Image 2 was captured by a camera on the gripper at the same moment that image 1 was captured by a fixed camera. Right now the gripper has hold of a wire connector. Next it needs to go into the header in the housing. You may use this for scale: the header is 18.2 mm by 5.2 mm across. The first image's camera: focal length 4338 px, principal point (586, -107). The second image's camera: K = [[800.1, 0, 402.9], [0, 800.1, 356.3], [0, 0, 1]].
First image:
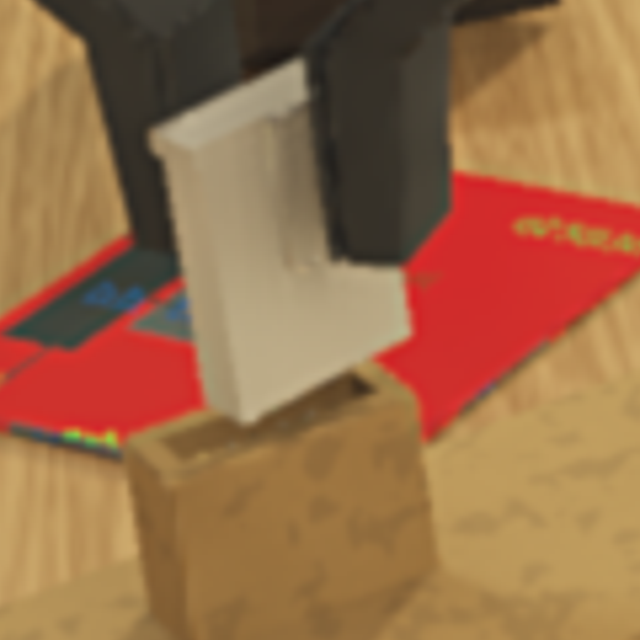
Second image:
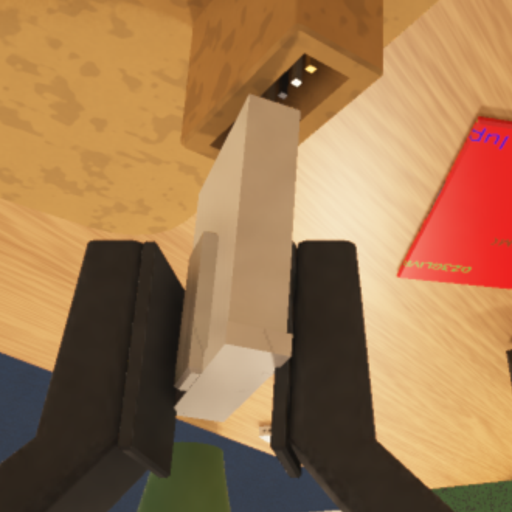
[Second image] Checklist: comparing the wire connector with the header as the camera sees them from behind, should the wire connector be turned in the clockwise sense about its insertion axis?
Yes
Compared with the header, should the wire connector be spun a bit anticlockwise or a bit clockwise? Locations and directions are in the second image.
clockwise
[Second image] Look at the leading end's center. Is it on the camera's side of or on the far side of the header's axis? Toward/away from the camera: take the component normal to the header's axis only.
far side
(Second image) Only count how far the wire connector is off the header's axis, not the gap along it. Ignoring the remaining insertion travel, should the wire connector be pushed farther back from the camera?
No.
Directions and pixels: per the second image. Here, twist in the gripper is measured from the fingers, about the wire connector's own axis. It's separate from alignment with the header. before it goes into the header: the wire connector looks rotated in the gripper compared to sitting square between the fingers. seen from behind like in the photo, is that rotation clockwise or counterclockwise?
clockwise
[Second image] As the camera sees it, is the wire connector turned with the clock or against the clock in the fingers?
with
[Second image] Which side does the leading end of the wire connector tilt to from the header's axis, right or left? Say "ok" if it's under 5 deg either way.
ok
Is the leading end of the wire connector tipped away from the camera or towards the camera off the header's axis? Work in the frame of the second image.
away
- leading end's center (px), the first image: (309, 372)
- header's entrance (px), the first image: (268, 415)
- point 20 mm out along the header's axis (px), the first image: (234, 199)
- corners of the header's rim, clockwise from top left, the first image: (156, 439), (351, 369), (379, 391), (182, 462)
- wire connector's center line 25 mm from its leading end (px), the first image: (267, 104)
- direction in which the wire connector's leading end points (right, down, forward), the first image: [0.11, 0.91, 0.40]
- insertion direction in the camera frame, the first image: [0.11, 0.92, 0.37]
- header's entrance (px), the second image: (275, 113)
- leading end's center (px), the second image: (246, 152)
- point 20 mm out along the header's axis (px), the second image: (265, 291)
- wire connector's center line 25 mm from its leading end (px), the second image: (225, 379)
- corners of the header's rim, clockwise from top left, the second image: (209, 145), (304, 52), (350, 78), (251, 163)
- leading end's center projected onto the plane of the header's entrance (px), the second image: (247, 128)
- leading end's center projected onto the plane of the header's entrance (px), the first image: (314, 404)
